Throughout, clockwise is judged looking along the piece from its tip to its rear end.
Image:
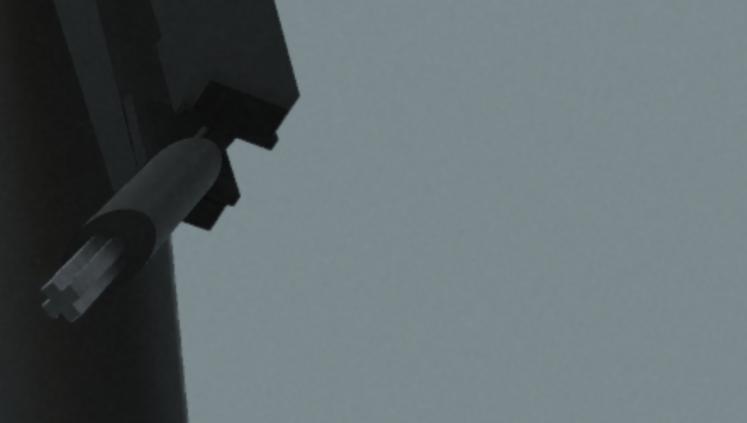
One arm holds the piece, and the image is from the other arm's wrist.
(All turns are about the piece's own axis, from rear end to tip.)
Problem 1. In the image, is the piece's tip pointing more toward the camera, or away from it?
Toward
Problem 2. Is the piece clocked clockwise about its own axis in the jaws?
Yes
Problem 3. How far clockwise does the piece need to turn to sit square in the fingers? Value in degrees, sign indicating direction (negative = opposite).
-17
